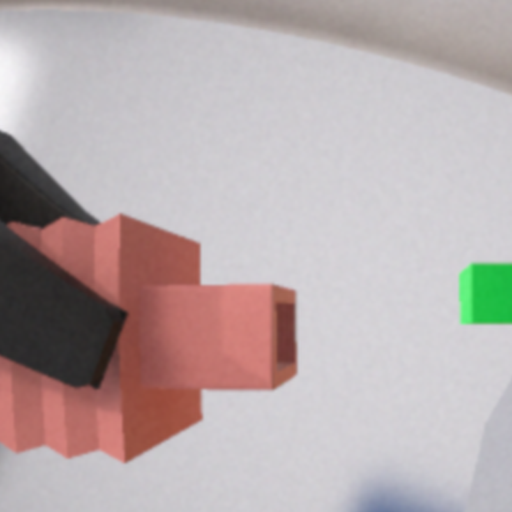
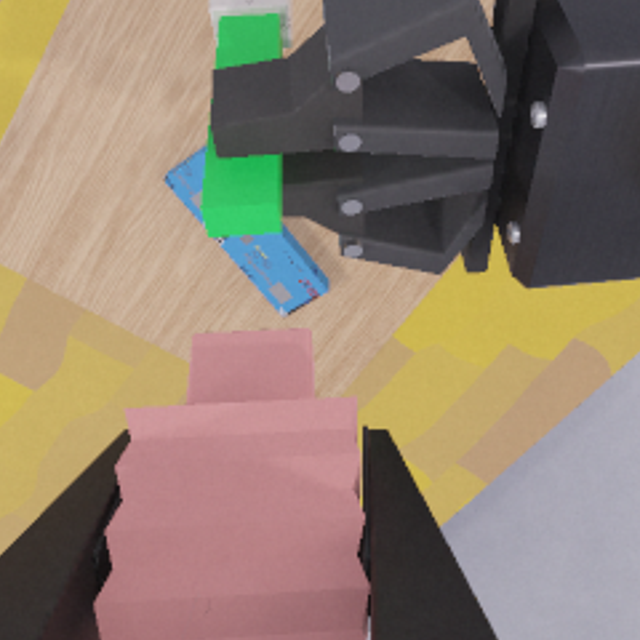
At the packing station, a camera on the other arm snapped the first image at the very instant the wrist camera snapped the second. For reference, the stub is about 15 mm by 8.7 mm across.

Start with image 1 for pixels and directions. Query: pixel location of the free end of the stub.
(465, 296)

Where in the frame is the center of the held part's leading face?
(286, 335)

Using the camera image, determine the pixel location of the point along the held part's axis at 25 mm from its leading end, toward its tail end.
(137, 335)

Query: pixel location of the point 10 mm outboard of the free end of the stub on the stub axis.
(401, 296)

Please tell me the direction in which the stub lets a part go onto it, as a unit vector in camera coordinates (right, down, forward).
[1.00, -0.01, -0.03]

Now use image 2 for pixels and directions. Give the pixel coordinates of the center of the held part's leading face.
(255, 352)

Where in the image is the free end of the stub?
(241, 220)

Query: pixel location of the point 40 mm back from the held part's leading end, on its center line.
(248, 576)

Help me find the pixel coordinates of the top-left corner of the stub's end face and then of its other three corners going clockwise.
(200, 208), (276, 203), (281, 232), (208, 237)

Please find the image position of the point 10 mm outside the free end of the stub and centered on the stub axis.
(239, 258)

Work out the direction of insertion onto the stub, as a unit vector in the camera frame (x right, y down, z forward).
[-0.06, -0.77, 0.64]

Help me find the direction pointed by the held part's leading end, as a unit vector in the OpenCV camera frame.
[-0.06, -0.77, 0.64]

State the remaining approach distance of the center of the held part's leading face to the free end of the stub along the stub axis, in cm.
2.8 cm

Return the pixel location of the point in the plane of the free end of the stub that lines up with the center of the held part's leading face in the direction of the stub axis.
(259, 239)

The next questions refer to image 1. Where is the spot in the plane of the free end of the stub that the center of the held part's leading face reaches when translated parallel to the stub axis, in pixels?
(467, 334)

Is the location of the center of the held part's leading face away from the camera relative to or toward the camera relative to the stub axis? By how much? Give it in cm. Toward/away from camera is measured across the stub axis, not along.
toward, 0.3 cm

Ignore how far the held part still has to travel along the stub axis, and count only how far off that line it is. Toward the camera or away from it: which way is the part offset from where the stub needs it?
Toward

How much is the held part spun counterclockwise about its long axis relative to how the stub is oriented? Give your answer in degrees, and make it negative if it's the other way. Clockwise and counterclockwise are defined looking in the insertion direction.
-1.8
